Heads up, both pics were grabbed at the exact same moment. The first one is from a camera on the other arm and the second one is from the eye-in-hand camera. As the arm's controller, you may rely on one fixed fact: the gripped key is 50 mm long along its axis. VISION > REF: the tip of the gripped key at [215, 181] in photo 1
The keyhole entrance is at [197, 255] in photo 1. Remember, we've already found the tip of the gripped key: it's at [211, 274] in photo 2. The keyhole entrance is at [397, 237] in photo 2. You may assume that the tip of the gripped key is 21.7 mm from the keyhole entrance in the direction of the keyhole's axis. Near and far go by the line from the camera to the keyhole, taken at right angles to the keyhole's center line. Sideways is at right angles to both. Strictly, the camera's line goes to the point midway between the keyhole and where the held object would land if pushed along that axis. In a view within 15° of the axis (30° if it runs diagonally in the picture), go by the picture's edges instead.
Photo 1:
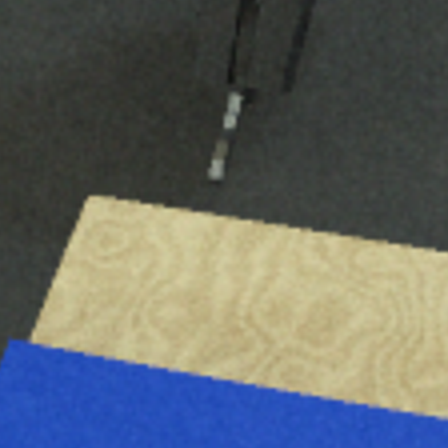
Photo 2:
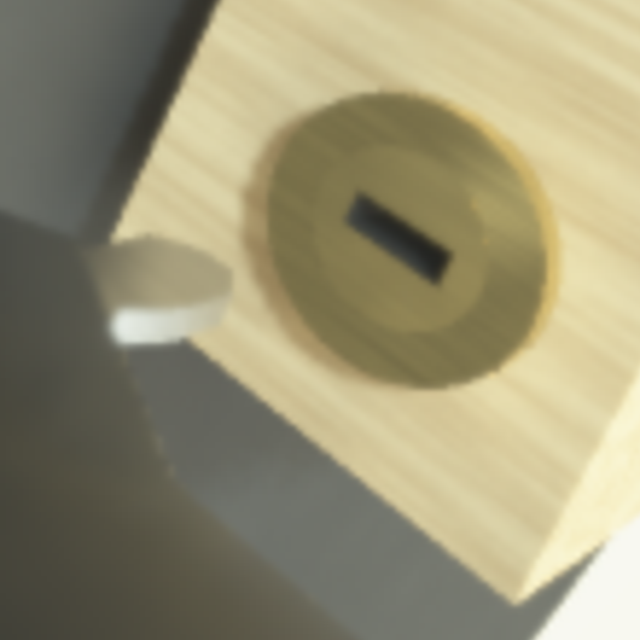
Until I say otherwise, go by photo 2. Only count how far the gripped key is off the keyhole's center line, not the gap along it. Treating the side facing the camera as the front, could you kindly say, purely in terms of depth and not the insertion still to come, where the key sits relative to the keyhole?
Behind it
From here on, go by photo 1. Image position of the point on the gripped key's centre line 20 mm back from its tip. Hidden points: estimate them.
[234, 113]
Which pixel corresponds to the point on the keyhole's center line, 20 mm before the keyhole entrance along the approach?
[222, 180]
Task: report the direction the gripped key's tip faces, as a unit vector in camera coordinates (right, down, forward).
[-0.17, 0.76, -0.62]
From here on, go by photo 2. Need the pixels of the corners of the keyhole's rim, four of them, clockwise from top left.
[359, 189], [455, 253], [437, 288], [343, 222]
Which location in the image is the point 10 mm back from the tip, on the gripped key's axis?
[128, 299]
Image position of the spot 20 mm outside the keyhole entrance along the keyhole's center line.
[270, 269]
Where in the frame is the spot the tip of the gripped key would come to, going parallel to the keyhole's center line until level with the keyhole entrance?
[354, 240]
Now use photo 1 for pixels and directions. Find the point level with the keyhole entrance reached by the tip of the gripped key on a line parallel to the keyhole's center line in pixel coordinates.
[187, 262]
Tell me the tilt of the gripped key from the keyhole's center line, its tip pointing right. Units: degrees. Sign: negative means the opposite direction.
2
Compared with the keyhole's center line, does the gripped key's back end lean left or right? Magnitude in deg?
2° left
